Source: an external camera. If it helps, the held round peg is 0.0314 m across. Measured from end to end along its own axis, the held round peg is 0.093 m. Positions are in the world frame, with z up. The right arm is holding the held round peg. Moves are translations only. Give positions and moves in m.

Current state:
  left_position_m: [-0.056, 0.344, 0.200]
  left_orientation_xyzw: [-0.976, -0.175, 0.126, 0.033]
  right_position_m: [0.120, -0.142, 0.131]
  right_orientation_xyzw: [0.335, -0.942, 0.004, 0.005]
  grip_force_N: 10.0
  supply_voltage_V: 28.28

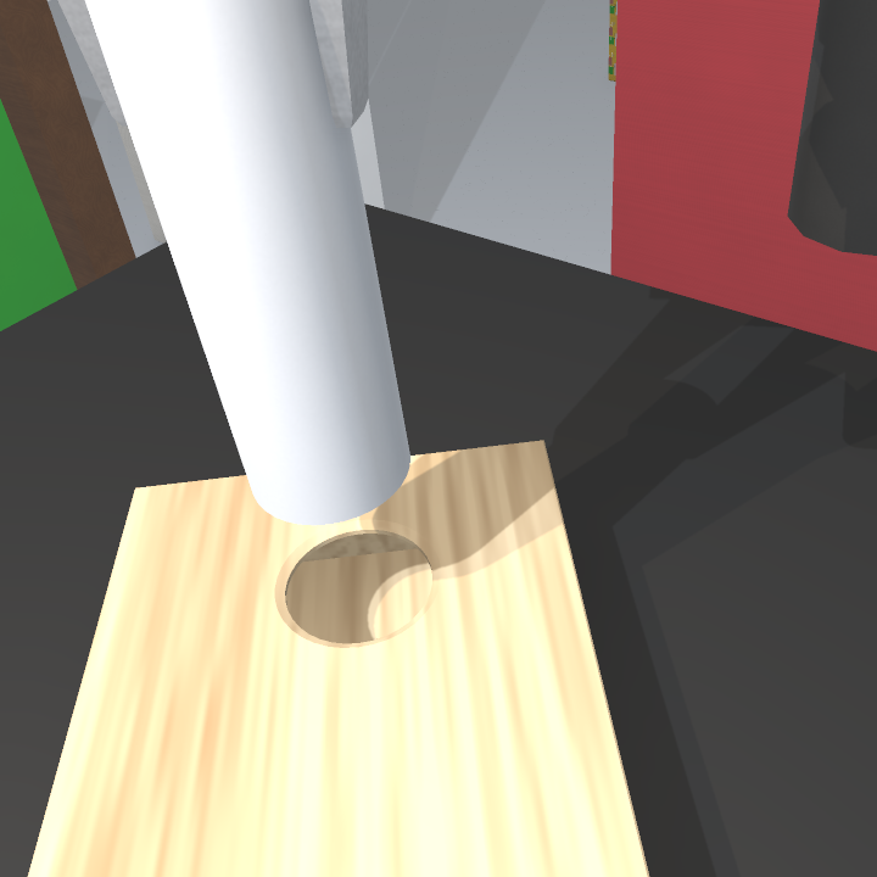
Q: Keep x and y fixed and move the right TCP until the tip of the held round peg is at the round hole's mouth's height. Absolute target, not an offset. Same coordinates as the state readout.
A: [0.120, -0.142, 0.100]
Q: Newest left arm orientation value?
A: [-0.976, -0.175, 0.126, 0.033]
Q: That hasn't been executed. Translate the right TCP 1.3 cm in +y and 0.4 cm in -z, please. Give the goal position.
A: [0.120, -0.129, 0.127]
